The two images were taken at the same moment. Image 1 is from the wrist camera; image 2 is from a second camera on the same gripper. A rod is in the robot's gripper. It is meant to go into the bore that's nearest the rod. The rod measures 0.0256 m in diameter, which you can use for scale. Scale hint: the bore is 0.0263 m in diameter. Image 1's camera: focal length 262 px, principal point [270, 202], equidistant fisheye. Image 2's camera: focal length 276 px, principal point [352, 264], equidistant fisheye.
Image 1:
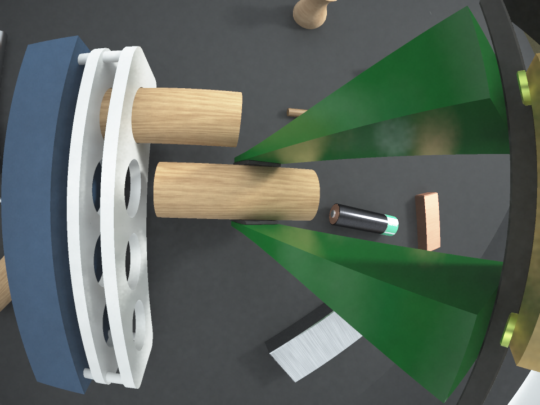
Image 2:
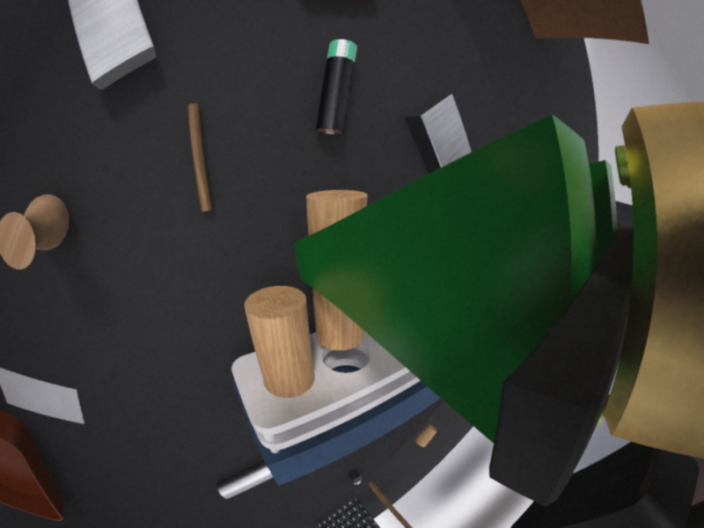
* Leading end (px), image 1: [159, 189]
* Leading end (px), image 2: [340, 334]
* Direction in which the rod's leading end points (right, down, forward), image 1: [-0.97, -0.03, -0.23]
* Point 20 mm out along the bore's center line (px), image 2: [345, 326]
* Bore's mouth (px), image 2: [345, 355]
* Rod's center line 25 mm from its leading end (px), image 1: [211, 191]
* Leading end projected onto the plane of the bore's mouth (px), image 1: [136, 188]
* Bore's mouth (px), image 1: [133, 188]
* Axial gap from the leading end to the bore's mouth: 11.2 mm
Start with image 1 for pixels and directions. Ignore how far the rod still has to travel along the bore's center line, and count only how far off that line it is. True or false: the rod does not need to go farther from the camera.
True
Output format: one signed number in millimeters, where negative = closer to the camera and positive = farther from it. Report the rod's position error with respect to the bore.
5.7
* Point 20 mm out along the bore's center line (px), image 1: [176, 190]
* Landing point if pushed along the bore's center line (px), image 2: [340, 349]
